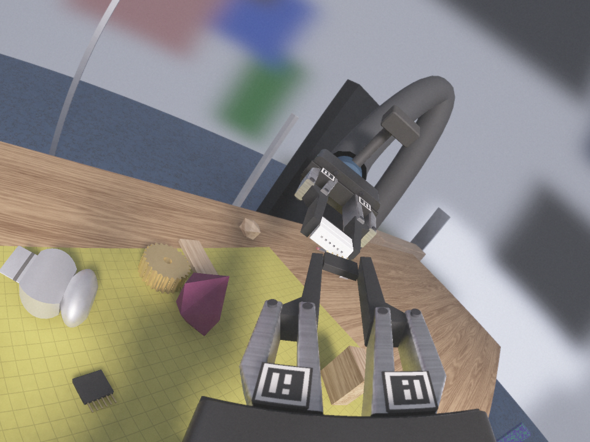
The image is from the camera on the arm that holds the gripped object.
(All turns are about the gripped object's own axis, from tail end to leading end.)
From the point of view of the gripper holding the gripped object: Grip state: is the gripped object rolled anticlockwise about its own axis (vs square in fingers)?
No

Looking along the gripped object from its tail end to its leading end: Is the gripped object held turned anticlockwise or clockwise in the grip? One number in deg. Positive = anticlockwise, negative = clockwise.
-16

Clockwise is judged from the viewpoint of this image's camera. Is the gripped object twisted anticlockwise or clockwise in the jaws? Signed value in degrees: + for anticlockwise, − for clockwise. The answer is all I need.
-16

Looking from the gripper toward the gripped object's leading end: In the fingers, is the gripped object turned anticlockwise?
No
